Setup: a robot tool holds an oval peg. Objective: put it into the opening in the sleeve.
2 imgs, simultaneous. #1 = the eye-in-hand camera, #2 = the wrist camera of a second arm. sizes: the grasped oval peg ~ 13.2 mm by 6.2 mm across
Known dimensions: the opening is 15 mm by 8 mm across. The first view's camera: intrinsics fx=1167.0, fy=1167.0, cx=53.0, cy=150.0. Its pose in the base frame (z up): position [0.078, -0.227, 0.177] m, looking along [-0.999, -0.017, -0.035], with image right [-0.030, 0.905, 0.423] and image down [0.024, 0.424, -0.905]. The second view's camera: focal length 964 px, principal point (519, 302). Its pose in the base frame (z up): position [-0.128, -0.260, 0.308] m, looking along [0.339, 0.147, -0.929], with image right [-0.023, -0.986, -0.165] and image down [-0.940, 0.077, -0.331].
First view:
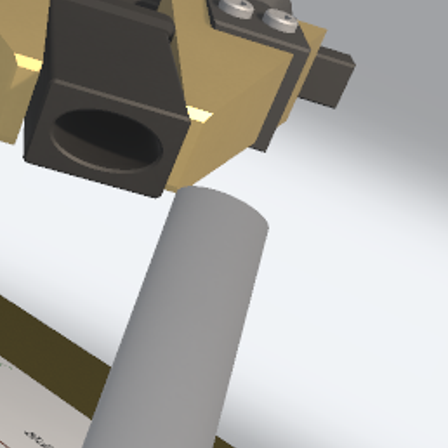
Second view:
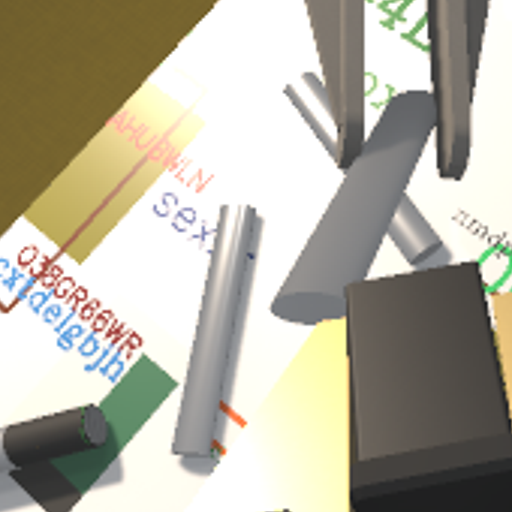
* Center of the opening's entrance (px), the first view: (106, 141)
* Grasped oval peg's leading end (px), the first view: (222, 211)
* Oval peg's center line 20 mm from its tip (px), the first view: (190, 312)
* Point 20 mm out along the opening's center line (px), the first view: (115, 216)
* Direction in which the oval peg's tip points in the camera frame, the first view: [0.30, -0.56, 0.77]
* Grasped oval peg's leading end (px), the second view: (310, 308)
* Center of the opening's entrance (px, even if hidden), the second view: (418, 300)
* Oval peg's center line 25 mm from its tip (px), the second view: (350, 231)
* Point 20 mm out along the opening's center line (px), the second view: (406, 214)
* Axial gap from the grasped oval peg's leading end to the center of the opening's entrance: 5 mm
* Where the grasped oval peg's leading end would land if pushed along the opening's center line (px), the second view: (311, 332)
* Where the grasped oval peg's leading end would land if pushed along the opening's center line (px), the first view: (216, 192)
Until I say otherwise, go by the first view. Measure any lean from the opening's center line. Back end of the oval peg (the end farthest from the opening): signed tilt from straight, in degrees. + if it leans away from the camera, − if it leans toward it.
6°
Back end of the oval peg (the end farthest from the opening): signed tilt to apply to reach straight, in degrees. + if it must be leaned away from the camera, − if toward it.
-6°
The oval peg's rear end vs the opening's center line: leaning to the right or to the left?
Left
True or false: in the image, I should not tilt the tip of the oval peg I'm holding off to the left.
False
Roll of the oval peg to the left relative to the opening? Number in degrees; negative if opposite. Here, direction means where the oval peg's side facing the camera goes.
0
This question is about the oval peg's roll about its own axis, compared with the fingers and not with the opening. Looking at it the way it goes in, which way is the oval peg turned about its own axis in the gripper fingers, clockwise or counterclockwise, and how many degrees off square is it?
18° clockwise
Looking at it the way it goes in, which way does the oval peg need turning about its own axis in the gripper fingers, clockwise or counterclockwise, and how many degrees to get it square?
18° counterclockwise
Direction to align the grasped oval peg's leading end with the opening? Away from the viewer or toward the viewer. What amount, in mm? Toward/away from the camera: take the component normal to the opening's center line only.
11 mm toward
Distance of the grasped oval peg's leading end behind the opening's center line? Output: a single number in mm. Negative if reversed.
11
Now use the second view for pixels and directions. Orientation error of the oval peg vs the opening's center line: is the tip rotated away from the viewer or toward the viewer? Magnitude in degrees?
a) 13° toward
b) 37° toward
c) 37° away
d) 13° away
a
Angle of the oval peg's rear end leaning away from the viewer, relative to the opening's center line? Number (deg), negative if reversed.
13
